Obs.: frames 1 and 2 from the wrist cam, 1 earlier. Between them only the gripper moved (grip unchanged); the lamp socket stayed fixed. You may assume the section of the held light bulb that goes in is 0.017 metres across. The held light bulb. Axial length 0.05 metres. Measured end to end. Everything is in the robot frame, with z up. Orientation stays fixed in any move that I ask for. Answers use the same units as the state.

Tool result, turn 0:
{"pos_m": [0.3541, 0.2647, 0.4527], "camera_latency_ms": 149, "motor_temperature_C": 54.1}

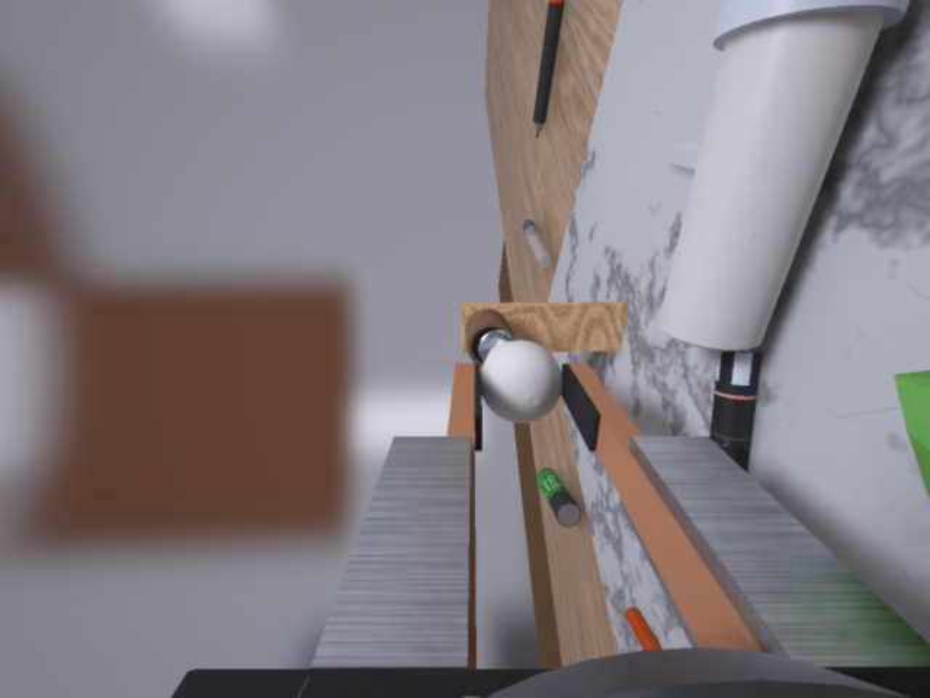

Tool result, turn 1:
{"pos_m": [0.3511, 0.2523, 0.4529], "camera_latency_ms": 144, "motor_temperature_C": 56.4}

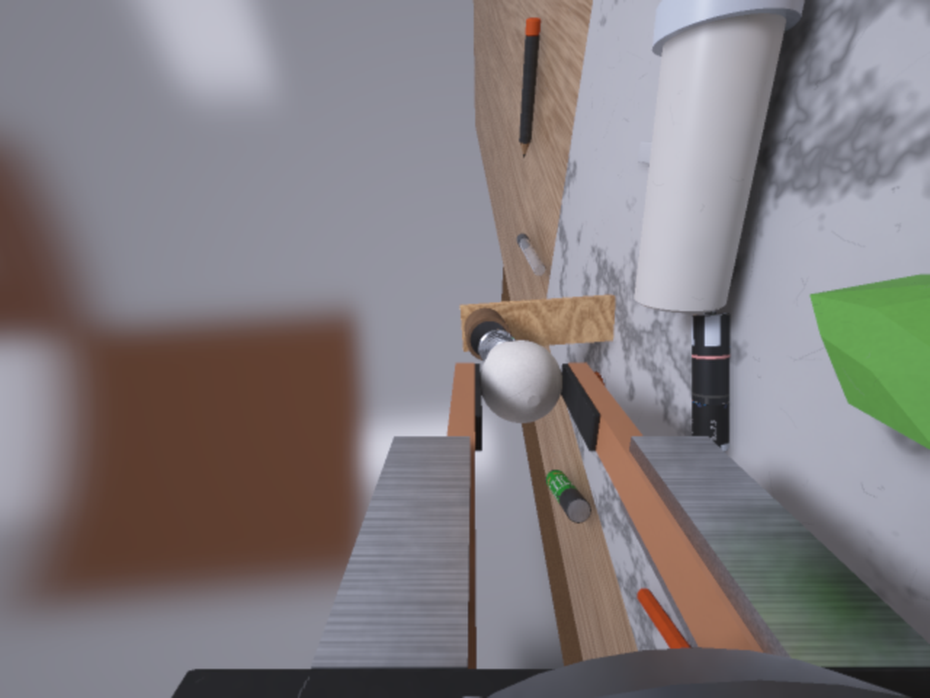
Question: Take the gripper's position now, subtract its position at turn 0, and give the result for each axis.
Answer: [-0.0030, -0.0124, 0.0002]
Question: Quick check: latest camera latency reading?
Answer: 144 ms
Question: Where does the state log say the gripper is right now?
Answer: [0.3511, 0.2523, 0.4529]
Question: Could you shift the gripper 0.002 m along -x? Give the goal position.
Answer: [0.3491, 0.2523, 0.4529]
